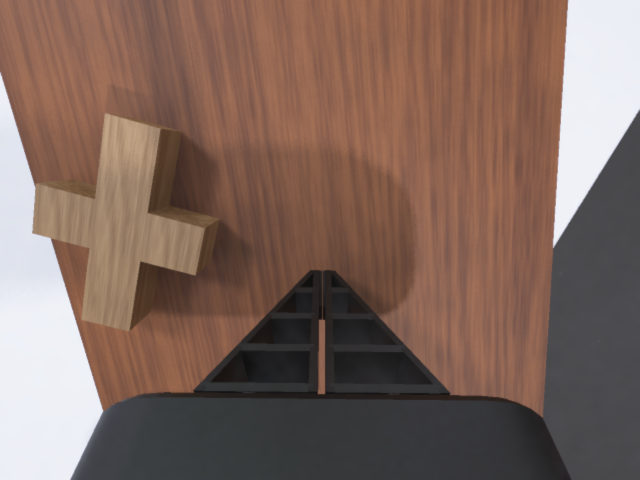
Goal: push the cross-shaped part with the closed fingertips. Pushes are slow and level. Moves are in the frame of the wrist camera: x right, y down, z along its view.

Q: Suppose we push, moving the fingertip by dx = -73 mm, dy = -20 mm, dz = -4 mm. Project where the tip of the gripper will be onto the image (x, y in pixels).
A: (135, 227)

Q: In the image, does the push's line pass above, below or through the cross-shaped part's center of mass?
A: Through it

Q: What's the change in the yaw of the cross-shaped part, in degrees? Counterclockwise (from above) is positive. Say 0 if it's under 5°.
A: 0

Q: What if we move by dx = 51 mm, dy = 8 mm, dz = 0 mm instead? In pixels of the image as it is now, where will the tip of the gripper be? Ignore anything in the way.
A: (449, 296)
